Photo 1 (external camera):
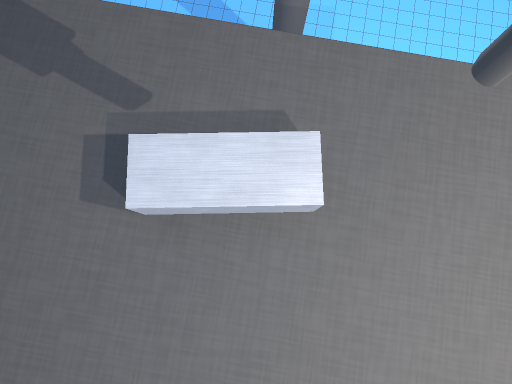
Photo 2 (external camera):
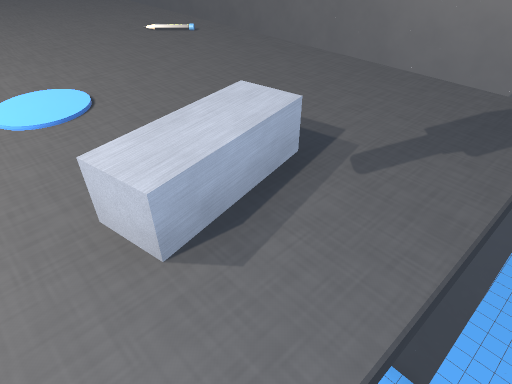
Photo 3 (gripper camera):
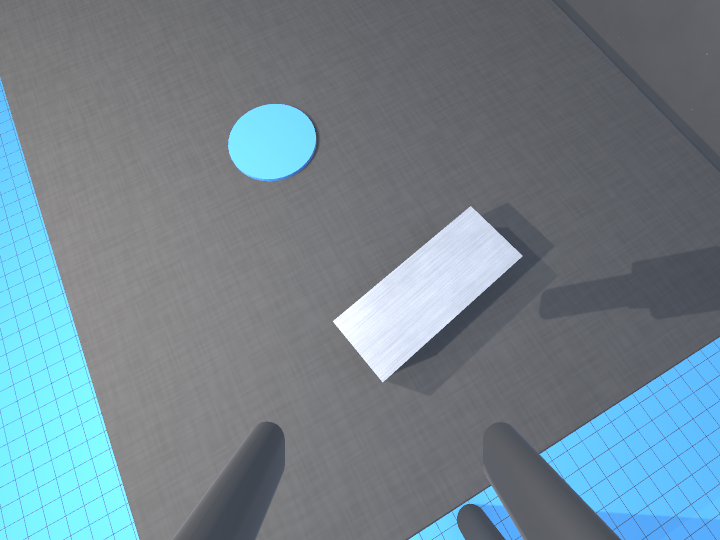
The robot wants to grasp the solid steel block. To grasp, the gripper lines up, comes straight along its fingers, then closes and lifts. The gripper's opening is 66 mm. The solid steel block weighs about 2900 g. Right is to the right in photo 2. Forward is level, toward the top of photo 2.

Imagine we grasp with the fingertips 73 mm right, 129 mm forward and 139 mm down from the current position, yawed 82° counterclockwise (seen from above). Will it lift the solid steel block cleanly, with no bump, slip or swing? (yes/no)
no
